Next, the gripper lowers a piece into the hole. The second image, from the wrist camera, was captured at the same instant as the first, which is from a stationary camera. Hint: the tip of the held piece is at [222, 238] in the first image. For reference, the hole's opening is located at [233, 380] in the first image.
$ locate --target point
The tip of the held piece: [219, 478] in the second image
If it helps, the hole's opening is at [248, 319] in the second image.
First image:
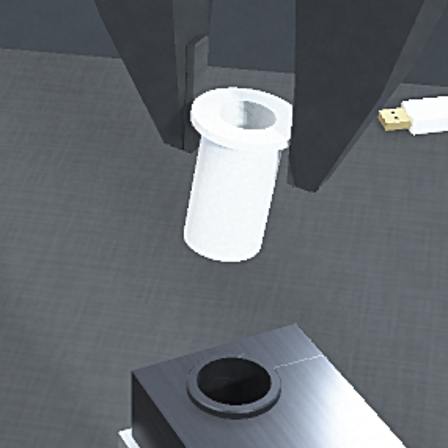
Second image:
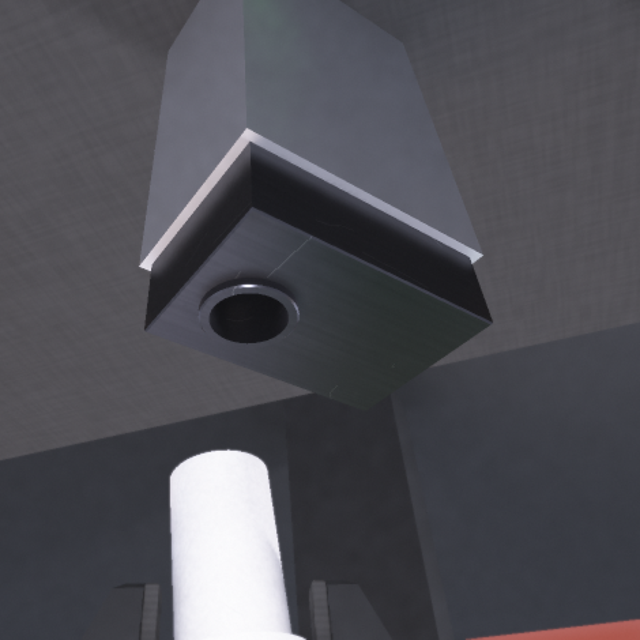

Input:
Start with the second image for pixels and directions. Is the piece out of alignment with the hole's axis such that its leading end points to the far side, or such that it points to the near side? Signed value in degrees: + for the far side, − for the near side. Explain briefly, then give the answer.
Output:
If it were straight, the piece would be seen about 65° from end-on
It's seen about 60° from end-on
Its back end leans 65 - 60 = 5° to the near side, so its leading end points to the far side
Final answer: 5

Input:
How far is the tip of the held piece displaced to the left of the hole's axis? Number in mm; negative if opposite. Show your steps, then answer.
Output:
Leading end at [219, 478], hole at [248, 319]
Gap along the axis ≈ 38.8 mm
Pushed straight in, it lands at [221, 314]
Its miss has a component of 27.7 px left
Scale that way ≈ 4.38 px/mm
Offset = 27.7 / 4.38 = 6.3 mm
Final answer: 6.3

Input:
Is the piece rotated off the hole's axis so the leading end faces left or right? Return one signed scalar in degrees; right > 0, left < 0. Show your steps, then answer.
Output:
Leading end at [219, 478]
20 mm back along its center line: [228, 590]
If it were straight, that would be at [217, 594]
The difference has a component of 11.7 px right
At about 6.14 px/mm, that's 11.7 / 6.14 = 1.9 mm
Its back end leans asin(1.9 / 20) = 5° that way, so its leading end points left
Final answer: -5

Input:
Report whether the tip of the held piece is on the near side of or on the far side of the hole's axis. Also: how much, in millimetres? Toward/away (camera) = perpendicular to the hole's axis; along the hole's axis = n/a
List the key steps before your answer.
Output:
The second image: leading end at [219, 478], hole at [248, 319]
The first image: leading end at [222, 238], hole at [233, 380]
Let g be the gap along the axis, d the offset away from the second image's camera, and s the offset to the right in the second image
s ≈ -6.3 mm
In the second image it looks 29.1 mm out along the axis: 0.78 g + 0.62 d + 0.02 s = 29.1
In the first image it looks 32.7 mm out along the axis: 0.77 g - 0.57 d - 0.3 s = 32.7
Solving: g = 38.8 mm, d = -1.7 mm
Final answer: Near side, 1.7 mm
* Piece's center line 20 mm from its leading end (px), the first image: [237, 164]
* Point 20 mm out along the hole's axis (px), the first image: [238, 316]
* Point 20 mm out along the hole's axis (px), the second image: [250, 395]
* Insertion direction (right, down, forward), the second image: [-0.02, -0.71, 0.71]
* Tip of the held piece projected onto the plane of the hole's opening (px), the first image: [215, 367]

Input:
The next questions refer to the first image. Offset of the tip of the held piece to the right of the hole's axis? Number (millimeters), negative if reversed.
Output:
-4.7

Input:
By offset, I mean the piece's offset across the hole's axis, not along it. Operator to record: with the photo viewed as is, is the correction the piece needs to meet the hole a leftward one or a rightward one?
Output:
Rightward

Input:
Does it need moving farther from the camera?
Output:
No.

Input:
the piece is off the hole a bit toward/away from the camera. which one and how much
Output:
away, 4.6 mm
